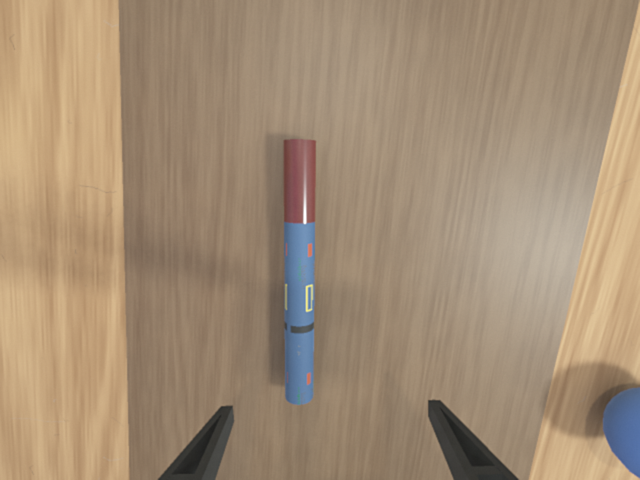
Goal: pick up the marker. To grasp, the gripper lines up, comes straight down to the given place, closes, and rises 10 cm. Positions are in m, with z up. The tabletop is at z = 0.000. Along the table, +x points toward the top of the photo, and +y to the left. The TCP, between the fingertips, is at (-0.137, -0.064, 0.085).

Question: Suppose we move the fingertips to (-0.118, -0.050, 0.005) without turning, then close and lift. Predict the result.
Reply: It's held firmly, and lifts cleanly.
